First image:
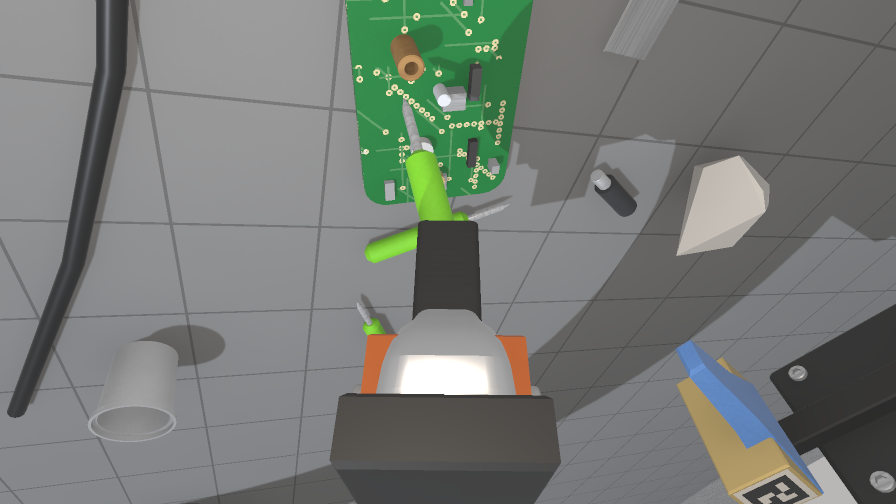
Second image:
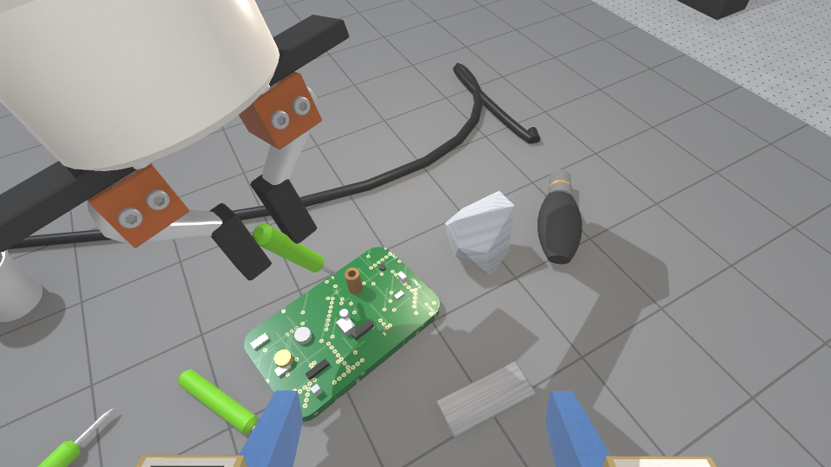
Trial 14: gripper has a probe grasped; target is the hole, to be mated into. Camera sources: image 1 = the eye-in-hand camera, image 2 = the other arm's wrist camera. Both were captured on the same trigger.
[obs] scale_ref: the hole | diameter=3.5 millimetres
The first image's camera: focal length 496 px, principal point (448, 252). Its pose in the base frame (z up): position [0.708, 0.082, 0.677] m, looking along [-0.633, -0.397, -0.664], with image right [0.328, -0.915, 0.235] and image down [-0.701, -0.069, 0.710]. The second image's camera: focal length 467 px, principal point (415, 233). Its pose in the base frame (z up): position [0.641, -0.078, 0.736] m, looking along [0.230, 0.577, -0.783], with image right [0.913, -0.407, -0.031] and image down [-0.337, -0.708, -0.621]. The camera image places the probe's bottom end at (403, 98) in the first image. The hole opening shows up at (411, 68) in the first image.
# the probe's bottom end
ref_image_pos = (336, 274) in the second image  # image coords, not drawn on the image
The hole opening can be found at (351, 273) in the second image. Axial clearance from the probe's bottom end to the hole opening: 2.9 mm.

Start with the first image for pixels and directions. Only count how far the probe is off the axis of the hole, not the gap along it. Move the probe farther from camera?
No

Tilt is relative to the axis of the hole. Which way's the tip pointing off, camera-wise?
Toward the camera.

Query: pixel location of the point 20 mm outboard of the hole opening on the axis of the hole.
(428, 109)

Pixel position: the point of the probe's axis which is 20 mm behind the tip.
(422, 165)

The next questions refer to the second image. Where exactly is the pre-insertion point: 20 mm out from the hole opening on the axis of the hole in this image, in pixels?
(345, 247)

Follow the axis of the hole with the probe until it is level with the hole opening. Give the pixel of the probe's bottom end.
(337, 277)

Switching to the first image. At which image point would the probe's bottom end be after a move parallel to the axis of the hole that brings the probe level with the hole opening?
(401, 92)

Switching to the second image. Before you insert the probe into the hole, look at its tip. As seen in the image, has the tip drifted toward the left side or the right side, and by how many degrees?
The right side, 20 degrees

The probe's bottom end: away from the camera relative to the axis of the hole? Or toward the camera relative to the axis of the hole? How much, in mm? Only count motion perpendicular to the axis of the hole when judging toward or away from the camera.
0.0 mm
